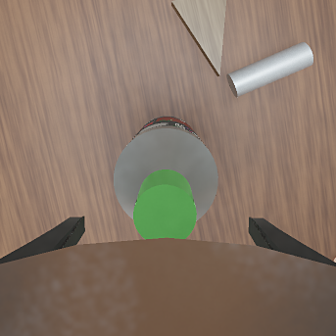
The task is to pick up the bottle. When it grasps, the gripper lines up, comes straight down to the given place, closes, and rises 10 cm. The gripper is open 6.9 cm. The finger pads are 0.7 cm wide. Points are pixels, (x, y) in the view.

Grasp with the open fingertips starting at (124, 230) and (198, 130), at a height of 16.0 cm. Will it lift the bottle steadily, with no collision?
Yes.
